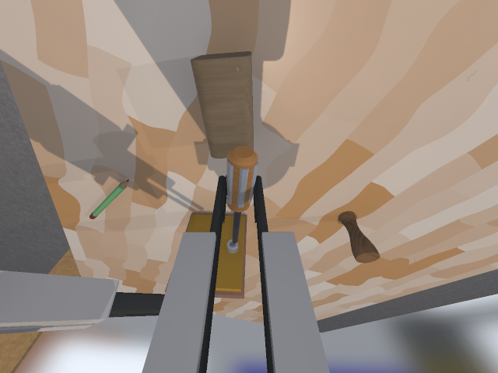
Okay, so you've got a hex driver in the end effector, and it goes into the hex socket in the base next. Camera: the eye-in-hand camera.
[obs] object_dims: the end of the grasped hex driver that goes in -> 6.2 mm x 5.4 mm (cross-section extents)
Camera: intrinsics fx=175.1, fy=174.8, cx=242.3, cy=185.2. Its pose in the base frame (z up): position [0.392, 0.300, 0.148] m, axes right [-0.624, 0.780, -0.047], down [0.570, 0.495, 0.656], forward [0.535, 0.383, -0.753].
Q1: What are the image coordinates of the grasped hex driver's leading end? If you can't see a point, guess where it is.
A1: (234, 241)

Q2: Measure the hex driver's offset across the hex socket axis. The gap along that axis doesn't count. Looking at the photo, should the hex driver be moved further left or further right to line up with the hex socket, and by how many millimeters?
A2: Further left, 2.5 mm

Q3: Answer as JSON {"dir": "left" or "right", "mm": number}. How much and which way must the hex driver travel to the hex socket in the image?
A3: {"dir": "left", "mm": 2.5}

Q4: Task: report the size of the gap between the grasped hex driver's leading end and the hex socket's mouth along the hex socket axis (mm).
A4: 4.0

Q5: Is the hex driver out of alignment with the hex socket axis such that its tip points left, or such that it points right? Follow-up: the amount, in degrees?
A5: 4° left

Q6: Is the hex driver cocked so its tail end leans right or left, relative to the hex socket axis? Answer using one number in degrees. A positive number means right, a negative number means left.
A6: +4

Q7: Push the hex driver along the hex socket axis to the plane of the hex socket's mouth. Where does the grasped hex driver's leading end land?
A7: (234, 243)

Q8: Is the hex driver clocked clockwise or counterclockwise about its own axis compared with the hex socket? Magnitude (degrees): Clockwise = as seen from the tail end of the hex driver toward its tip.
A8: Can't tell exactly from this view: probably between 19° clockwise and 24° counterclockwise. I'd look again from closer, or from another side.

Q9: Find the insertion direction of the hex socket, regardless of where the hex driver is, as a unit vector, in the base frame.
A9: [0.78, 0.62, 0.00]

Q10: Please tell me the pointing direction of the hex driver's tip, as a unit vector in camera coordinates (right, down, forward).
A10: [-0.08, 0.68, 0.72]

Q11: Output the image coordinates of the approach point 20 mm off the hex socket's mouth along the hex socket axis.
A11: (231, 233)

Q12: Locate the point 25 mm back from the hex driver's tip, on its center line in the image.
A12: (236, 228)

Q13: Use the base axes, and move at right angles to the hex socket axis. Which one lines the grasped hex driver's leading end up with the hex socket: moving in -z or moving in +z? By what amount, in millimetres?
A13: 1.1 mm +z

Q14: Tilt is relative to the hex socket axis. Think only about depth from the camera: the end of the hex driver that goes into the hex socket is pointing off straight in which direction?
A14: Away from the camera

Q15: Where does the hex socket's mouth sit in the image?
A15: (232, 244)

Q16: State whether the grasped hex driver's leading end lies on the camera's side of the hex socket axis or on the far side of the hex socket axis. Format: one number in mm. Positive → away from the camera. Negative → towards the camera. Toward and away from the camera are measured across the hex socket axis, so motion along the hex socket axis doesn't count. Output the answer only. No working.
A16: +0.8

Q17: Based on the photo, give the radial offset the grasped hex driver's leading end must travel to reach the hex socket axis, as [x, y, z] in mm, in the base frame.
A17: [1.5, -1.9, 1.1]

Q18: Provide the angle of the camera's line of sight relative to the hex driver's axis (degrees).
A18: 26

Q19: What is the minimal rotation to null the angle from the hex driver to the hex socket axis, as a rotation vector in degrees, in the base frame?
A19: [3, -4, 5]
